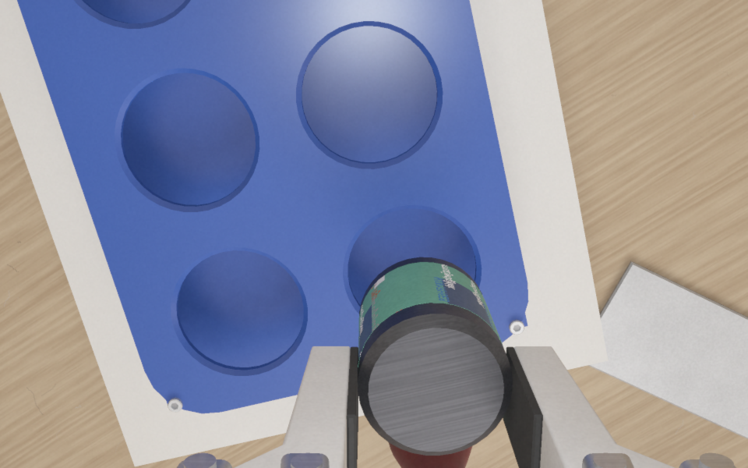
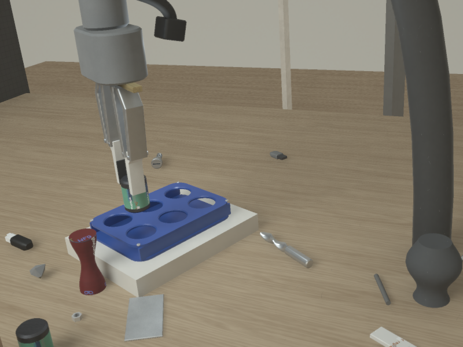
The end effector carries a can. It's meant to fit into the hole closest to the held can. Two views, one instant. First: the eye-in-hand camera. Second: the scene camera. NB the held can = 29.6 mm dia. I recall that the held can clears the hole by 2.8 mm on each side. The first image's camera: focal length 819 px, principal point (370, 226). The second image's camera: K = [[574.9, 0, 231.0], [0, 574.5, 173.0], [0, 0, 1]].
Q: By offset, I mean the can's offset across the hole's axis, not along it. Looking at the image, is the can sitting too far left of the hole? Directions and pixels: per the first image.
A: No
